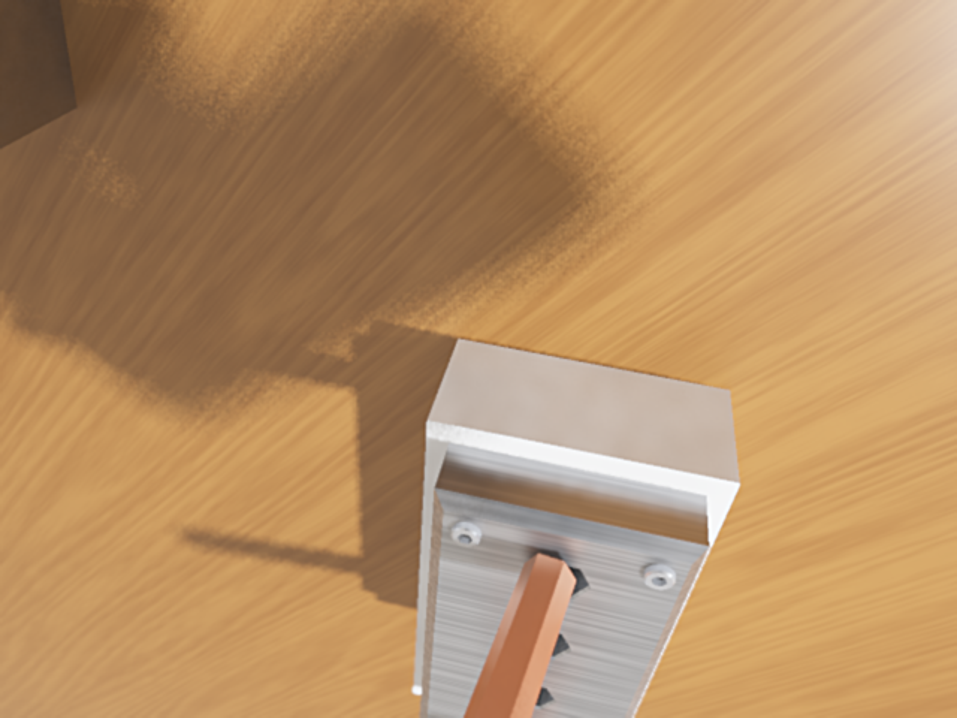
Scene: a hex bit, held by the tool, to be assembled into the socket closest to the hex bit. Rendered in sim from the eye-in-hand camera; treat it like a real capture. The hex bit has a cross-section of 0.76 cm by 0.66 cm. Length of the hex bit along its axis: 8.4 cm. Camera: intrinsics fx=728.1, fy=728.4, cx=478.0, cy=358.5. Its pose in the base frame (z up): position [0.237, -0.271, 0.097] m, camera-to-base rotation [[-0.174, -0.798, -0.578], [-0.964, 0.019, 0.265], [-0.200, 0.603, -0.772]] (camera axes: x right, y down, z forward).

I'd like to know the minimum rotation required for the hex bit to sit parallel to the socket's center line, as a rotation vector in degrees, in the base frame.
[10, 0, 0]
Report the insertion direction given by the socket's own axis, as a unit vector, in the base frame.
[0.00, 0.00, -1.00]
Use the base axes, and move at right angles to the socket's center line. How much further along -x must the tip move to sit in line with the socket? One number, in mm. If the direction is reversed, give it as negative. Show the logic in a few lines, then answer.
Move right ≈ 1.6 mm, along [-0.20, -0.98, 0.00]
Move to the far side ≈ 3.5 mm, along [-0.98, 0.20, 0.00]
x: 1.6 × -0.2 + 3.5 × -0.98 = -3.8 mm
Final answer: 3.8
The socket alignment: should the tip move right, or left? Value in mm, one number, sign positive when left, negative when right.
-1.6
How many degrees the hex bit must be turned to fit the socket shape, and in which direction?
4° clockwise
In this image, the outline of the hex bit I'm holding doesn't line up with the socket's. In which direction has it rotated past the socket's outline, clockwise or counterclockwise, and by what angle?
Counterclockwise, 4°.
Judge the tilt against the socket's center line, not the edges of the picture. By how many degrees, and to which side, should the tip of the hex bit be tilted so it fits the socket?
10° to the left
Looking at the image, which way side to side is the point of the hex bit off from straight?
Right
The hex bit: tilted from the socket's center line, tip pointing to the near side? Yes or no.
Yes
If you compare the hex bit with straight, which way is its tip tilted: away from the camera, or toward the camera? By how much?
Toward the camera, 2 degrees
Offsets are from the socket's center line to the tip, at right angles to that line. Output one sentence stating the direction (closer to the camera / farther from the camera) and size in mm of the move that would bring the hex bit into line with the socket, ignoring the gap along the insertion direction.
Move it 3.5 mm farther from the camera.
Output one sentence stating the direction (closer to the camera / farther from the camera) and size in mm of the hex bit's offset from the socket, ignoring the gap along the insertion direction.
The hex bit is 3.5 mm closer to the camera.
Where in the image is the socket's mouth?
(560, 581)
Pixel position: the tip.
(550, 569)
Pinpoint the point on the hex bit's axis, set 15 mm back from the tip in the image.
(516, 663)
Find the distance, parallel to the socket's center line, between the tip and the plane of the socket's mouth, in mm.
0.7 mm
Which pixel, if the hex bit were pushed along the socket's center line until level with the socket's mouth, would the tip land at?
(551, 565)
